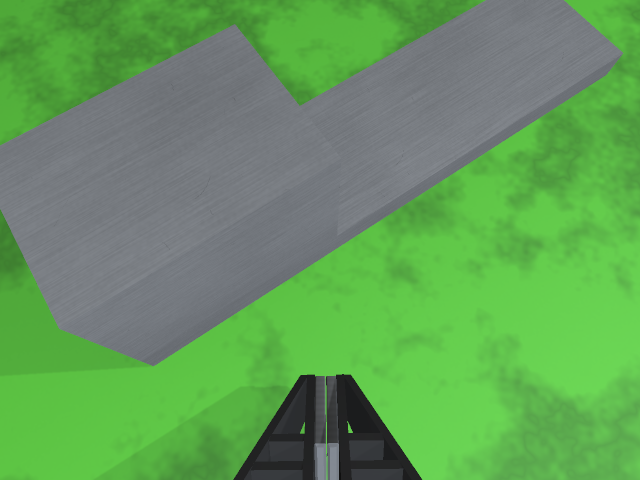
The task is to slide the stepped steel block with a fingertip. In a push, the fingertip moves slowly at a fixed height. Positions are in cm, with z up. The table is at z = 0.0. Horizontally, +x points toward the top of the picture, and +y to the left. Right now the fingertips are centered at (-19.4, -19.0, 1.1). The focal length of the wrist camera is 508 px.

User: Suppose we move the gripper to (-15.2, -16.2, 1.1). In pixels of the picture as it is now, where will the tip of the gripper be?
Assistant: (215, 221)

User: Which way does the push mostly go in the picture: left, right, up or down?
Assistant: up

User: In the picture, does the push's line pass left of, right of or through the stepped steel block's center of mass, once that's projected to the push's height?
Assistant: Left of it

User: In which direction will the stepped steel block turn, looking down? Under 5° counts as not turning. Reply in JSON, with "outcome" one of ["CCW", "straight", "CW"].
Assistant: {"outcome": "CW"}

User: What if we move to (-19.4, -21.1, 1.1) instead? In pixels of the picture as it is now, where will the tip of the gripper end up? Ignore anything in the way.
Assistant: (421, 392)

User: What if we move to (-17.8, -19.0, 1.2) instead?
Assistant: (325, 319)
